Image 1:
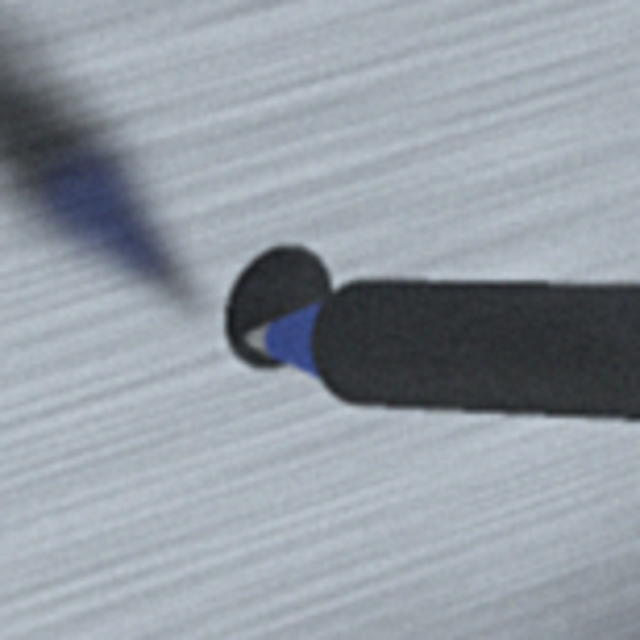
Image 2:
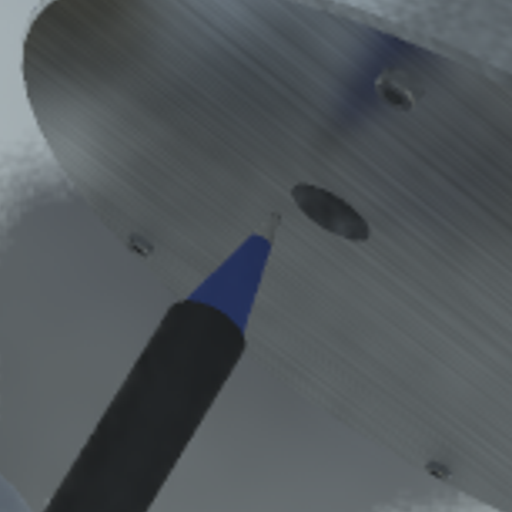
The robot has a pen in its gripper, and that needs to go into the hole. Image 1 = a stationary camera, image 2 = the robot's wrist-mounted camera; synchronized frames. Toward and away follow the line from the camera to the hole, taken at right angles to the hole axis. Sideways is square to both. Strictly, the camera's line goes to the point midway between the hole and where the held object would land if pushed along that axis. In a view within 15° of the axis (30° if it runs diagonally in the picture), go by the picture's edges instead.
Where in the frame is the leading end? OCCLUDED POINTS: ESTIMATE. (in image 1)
x=252, y=339
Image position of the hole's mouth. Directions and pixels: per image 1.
x=278, y=307
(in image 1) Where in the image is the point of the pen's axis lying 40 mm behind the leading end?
x=546, y=349
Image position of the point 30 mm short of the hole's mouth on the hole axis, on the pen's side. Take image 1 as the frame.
x=511, y=432
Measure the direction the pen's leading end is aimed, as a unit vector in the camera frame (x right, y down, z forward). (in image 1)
[-0.59, -0.03, 0.81]
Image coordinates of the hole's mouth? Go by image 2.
x=330, y=213
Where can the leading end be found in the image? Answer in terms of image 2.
x=276, y=215
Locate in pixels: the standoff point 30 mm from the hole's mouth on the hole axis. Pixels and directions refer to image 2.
x=169, y=445
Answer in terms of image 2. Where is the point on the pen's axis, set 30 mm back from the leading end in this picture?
x=143, y=433
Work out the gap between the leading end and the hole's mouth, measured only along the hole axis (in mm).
3.6 mm
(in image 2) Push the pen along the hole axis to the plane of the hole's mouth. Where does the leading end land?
x=296, y=186
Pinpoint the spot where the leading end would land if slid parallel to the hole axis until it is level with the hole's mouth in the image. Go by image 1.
x=226, y=324
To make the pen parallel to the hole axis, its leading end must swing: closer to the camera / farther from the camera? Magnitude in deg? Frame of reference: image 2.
closer, 17.4°
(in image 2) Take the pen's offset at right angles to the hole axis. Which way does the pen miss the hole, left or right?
left
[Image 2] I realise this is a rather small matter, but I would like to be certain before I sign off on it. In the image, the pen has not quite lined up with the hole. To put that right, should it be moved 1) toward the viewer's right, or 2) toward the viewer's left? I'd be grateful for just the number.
1
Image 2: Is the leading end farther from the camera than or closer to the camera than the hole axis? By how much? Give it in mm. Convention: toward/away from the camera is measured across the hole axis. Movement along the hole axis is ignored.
closer, 1.0 mm
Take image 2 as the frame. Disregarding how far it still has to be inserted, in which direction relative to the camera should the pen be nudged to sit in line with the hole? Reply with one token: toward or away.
away
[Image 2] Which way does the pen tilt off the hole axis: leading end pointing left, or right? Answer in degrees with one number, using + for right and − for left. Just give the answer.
-3.0
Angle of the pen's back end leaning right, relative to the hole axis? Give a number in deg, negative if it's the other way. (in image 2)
3.0
